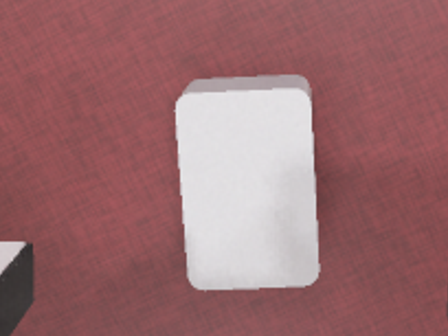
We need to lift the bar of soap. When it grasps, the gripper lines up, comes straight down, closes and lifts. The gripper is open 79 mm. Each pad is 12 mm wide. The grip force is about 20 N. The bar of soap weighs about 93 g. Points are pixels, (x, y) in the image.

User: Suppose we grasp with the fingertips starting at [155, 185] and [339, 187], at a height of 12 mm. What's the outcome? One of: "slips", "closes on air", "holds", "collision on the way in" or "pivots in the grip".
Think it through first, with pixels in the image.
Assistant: Way in: clear.
The fingers overlap it by 13 mm from their tips.
Width at the pads: 55 mm
Once gripped, the pads press on it head-on.
Weight: about 93 g
Center of mass: [250, 180], 3 mm horizontally from the middle of where it's gripped
The pads can hold that.
Answer: holds
